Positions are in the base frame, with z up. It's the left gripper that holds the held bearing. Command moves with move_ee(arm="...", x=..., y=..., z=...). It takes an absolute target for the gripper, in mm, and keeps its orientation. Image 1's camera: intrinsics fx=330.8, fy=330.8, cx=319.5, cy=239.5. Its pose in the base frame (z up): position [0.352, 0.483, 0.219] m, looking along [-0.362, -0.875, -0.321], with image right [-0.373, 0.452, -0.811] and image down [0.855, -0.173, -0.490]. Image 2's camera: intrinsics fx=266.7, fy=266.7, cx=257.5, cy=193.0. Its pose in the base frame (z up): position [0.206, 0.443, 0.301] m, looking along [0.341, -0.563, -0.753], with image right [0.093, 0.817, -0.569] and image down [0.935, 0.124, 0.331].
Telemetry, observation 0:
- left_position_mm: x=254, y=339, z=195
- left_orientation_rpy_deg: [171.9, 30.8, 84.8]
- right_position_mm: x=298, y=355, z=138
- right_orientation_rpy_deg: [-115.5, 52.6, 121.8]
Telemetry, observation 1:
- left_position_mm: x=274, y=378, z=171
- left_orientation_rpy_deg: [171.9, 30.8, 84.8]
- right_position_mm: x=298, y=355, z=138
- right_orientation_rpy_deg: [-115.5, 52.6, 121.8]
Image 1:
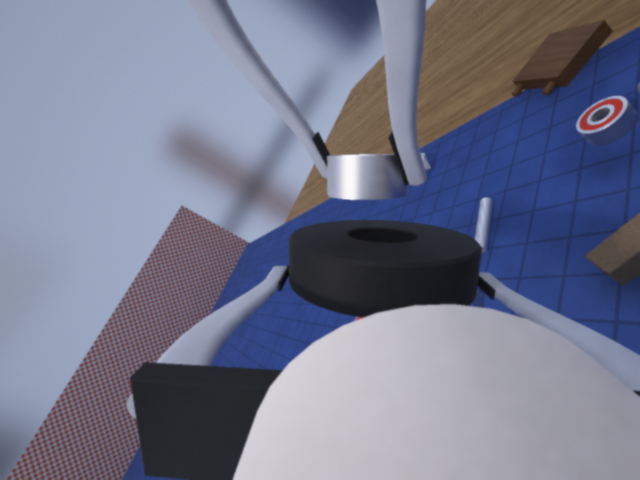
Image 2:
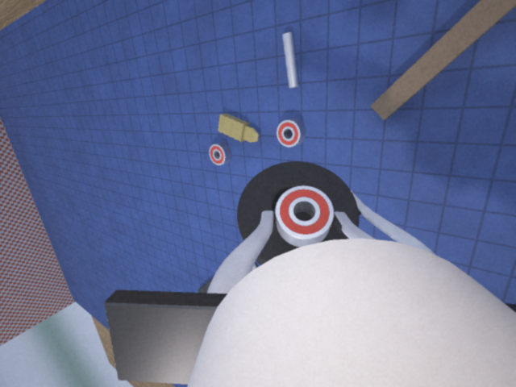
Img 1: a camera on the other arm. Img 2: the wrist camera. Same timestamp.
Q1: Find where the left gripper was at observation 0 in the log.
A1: x=254, y=339, z=195

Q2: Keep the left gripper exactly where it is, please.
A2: move_ee(arm="left", x=274, y=378, z=171)

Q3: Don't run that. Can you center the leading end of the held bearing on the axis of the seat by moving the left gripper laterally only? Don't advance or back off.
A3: move_ee(arm="left", x=260, y=368, z=159)
